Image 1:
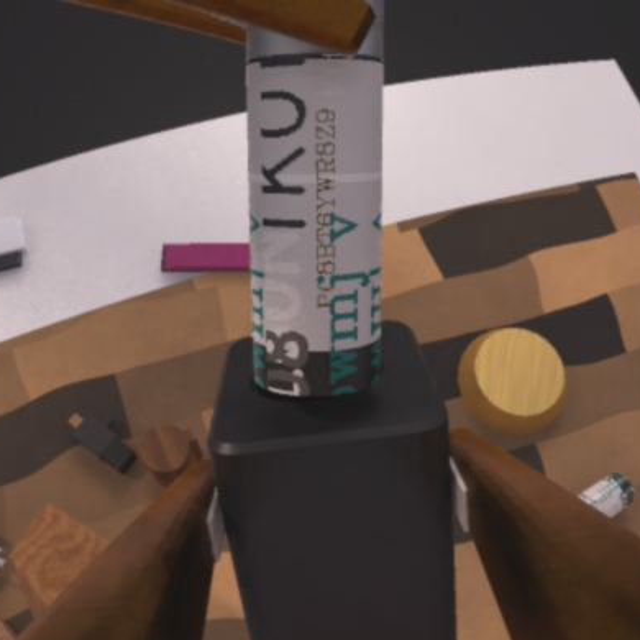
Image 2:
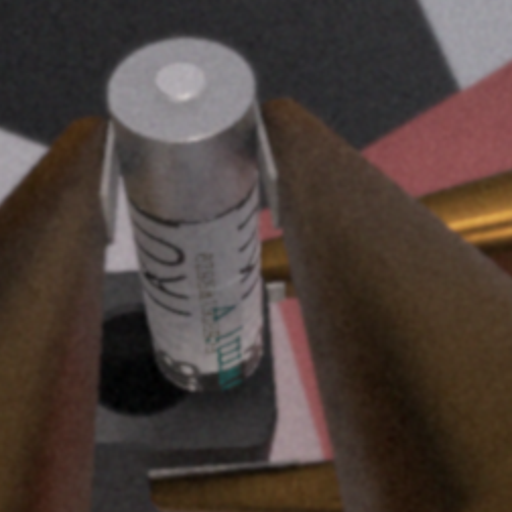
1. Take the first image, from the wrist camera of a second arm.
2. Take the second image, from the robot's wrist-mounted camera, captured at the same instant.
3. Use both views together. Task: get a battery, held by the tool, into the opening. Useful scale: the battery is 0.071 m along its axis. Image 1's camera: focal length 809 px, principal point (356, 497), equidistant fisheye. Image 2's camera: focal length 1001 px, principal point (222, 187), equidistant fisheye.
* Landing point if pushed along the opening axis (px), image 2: (208, 355)
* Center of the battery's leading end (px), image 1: (317, 377)
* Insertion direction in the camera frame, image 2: [-0.03, 0.56, 0.83]
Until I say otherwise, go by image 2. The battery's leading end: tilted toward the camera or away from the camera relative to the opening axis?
Toward
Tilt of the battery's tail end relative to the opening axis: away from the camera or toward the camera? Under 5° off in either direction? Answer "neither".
Away
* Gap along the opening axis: 4.7 mm
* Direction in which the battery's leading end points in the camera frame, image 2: [0.05, 0.65, 0.76]
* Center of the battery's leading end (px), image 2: (208, 345)
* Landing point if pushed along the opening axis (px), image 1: (320, 403)
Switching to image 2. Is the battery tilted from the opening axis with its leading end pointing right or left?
Right
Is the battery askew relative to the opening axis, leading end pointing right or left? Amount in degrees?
Right, 4°
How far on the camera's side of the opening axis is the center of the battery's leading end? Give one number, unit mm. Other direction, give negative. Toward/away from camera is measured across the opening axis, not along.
-0.1
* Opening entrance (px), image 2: (138, 358)
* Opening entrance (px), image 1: (316, 373)
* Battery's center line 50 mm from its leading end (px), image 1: (314, 74)
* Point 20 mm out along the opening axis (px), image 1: (303, 270)
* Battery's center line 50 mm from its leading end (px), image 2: (190, 178)
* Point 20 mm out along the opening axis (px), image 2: (133, 312)
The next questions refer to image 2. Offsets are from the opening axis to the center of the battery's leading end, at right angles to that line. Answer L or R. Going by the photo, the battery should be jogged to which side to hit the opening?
L
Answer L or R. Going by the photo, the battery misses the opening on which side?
R
